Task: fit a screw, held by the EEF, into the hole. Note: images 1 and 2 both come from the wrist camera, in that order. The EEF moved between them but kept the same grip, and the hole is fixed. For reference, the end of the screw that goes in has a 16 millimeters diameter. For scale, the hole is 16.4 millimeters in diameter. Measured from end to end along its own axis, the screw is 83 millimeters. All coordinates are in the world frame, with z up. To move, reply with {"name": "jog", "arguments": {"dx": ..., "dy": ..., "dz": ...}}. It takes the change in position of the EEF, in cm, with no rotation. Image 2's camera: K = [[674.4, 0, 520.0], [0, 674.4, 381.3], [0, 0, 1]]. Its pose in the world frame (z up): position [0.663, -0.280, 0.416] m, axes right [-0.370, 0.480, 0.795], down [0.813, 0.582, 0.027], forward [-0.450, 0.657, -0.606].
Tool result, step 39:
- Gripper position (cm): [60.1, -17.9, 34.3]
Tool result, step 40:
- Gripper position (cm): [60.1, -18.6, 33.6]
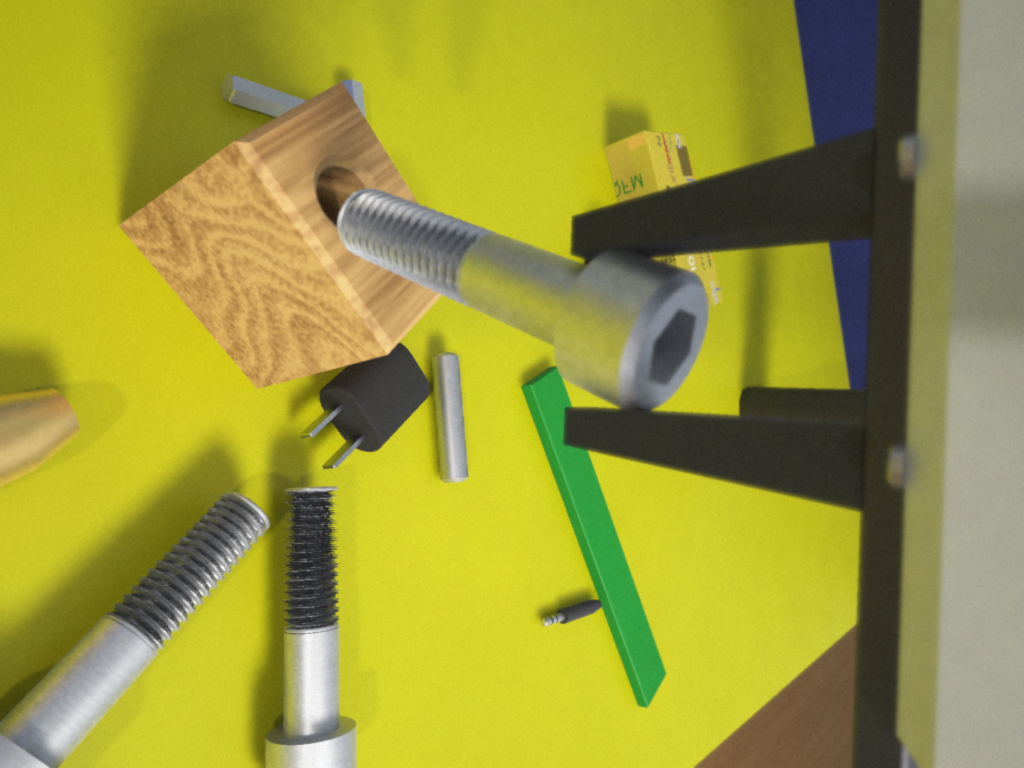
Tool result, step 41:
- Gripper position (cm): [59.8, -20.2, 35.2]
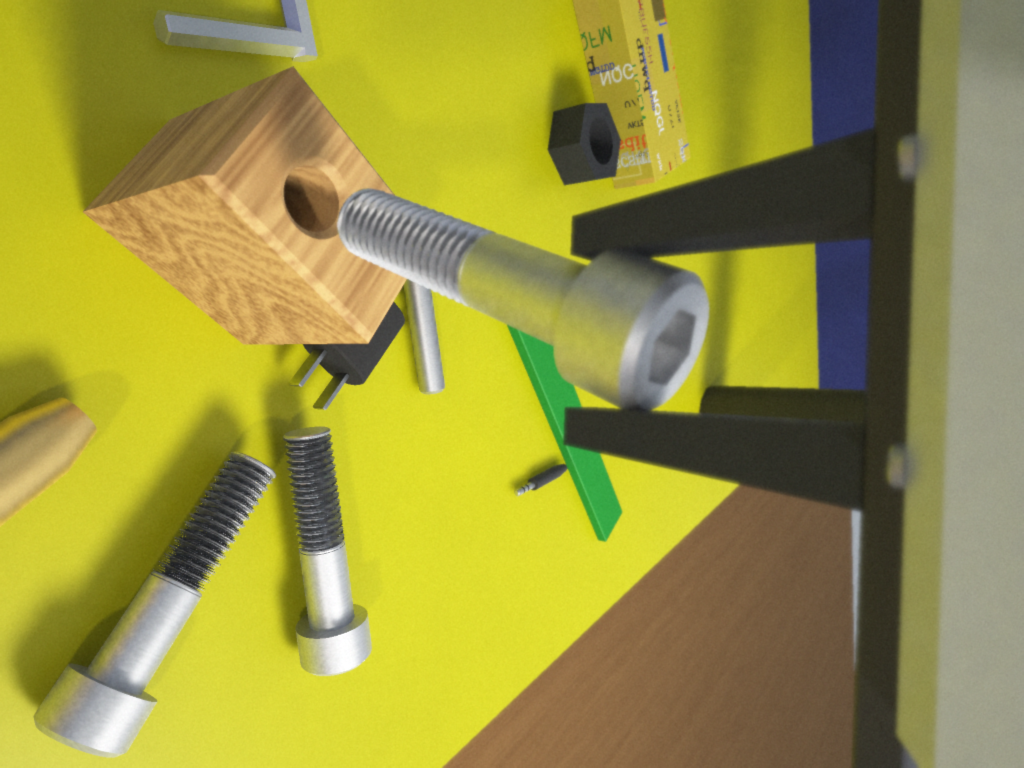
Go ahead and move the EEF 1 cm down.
{"name": "jog", "arguments": {"dx": 0.0, "dy": 0.0, "dz": -1.0}}
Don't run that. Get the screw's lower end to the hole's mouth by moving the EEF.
{"name": "jog", "arguments": {"dx": -0.7, "dy": -0.4, "dz": -1.9}}
